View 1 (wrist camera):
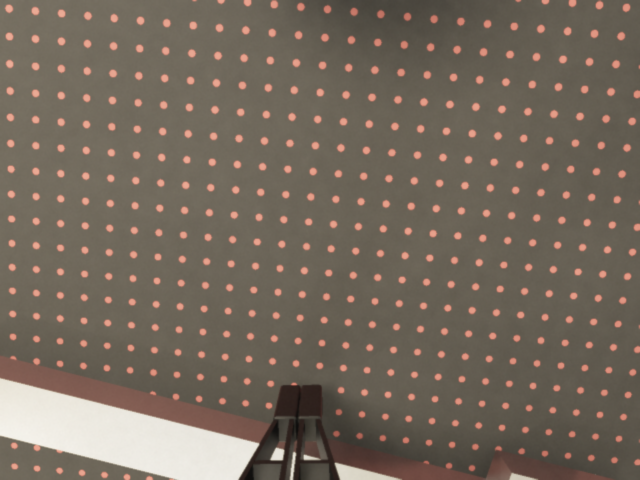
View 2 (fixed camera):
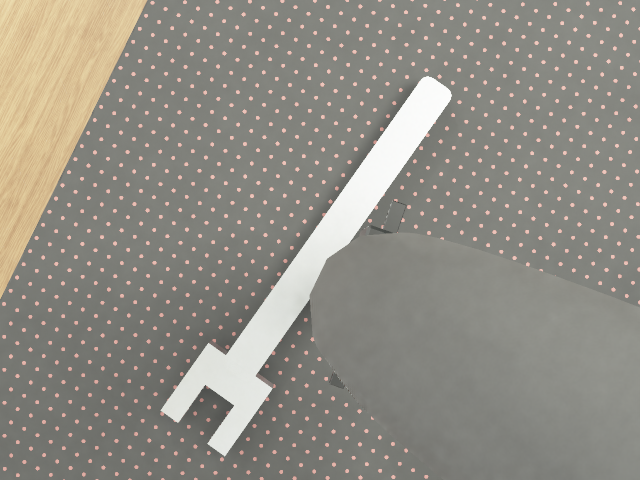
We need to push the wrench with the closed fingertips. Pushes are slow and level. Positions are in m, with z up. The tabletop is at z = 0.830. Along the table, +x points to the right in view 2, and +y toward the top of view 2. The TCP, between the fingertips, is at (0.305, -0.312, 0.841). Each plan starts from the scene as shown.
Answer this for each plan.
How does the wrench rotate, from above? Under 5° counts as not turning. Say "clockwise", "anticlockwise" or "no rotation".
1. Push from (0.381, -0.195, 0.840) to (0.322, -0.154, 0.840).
anticlockwise
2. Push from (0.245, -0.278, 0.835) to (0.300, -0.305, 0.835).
clockwise
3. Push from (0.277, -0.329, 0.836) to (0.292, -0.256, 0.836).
anticlockwise
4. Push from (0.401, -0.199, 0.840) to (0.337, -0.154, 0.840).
anticlockwise
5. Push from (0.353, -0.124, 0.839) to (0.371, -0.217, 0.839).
clockwise
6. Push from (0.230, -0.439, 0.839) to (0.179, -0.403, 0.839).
clockwise
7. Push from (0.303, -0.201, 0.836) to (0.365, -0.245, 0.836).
clockwise
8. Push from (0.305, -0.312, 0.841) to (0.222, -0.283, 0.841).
anticlockwise
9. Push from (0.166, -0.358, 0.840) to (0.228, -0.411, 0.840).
anticlockwise
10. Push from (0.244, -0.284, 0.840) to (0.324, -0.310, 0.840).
clockwise
